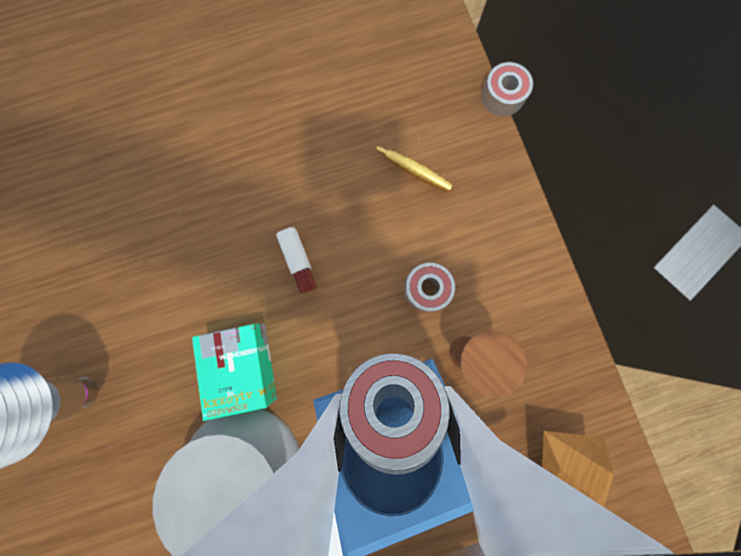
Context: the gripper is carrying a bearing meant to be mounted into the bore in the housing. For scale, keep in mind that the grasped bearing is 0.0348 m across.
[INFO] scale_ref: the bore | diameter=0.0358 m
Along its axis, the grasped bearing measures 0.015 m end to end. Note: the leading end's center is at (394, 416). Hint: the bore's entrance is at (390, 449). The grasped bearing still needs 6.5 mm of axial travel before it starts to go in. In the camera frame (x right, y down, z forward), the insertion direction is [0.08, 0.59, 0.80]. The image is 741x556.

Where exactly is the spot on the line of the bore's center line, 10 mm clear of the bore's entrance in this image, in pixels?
(389, 445)
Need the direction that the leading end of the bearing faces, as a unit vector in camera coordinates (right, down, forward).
[0.08, 0.61, 0.79]
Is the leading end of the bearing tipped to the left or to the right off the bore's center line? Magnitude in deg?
0°
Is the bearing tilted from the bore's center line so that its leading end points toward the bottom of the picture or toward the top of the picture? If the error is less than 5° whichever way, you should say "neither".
neither
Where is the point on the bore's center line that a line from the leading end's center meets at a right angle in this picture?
(389, 447)
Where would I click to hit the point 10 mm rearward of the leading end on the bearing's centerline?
(394, 408)
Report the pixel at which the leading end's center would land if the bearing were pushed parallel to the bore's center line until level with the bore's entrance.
(395, 420)
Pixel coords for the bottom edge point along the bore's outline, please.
(392, 513)
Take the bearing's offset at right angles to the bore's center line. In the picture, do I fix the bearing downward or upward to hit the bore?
Fix it downward in the picture.
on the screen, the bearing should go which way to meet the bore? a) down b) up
a
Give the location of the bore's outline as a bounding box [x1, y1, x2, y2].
[340, 397, 441, 513]
